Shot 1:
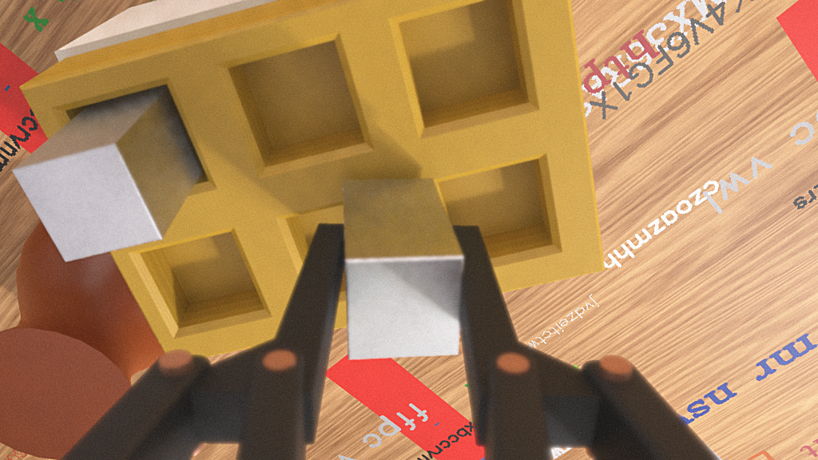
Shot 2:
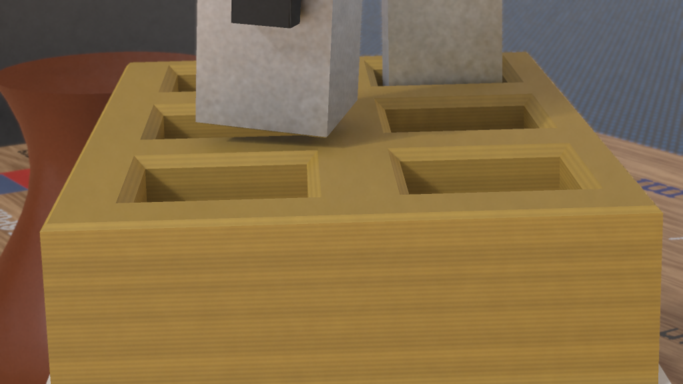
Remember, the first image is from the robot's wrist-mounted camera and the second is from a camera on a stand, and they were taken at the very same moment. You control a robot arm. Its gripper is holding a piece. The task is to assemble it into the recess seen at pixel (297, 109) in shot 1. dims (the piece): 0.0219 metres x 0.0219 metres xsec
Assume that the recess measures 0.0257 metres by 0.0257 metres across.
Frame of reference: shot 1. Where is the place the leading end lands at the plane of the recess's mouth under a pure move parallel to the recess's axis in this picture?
(387, 213)
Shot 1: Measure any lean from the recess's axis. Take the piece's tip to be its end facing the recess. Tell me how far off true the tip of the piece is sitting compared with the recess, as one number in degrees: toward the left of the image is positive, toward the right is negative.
3°
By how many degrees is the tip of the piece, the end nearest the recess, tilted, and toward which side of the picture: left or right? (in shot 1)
3° to the left
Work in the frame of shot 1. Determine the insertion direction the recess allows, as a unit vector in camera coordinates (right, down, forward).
[-0.02, -0.49, 0.87]
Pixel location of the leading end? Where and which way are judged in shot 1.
(387, 220)
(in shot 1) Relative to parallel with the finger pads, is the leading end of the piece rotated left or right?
left
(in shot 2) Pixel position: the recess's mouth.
(461, 112)
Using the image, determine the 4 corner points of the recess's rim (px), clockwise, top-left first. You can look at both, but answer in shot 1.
(225, 70), (333, 41), (365, 145), (264, 170)
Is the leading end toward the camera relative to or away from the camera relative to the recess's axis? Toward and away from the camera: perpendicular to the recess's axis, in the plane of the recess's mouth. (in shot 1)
away
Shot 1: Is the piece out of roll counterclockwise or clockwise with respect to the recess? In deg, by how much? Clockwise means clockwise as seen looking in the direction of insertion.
15° clockwise
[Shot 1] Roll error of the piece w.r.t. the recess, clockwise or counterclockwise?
clockwise
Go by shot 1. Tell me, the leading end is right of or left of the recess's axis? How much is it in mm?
25 mm right
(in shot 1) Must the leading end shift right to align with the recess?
no
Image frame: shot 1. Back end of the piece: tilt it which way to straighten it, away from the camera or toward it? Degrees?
Away from the camera, 5°
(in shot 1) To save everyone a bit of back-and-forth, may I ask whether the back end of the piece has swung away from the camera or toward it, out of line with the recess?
Toward
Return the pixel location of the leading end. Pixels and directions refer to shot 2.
(278, 112)
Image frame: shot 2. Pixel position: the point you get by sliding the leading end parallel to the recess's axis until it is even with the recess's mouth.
(279, 134)
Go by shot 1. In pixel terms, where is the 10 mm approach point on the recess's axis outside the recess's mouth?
(292, 123)
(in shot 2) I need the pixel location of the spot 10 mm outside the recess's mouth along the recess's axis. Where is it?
(461, 56)
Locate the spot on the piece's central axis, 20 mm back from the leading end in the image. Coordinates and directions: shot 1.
(394, 255)
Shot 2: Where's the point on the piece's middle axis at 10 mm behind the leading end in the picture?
(280, 54)
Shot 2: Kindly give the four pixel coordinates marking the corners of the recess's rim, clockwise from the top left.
(384, 99), (523, 95), (545, 125), (393, 130)
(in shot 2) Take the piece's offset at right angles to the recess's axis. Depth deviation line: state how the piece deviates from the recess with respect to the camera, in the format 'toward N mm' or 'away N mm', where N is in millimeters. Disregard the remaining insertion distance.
toward 15 mm
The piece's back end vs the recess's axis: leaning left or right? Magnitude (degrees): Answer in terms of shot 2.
4° right
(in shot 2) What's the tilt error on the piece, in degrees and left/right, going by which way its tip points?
4° left
